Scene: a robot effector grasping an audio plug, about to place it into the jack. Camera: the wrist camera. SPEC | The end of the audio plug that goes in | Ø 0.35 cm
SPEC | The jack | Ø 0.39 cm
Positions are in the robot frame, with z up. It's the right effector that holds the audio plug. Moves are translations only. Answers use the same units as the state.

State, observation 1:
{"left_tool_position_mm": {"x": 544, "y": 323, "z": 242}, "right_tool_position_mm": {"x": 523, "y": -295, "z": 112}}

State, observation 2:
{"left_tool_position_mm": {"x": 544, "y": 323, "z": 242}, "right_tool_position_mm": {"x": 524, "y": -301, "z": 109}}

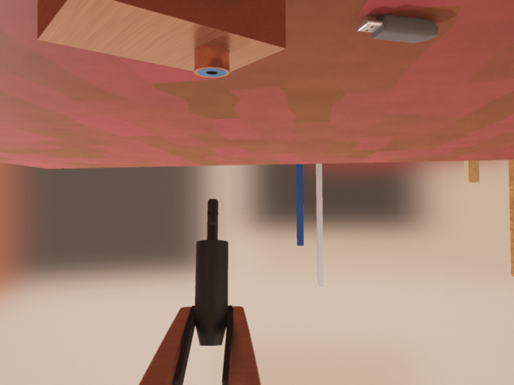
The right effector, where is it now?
{"x": 524, "y": -301, "z": 109}
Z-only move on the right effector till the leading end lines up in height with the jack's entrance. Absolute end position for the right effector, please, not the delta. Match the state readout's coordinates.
{"x": 524, "y": -301, "z": 68}
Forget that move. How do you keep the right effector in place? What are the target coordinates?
{"x": 524, "y": -301, "z": 109}
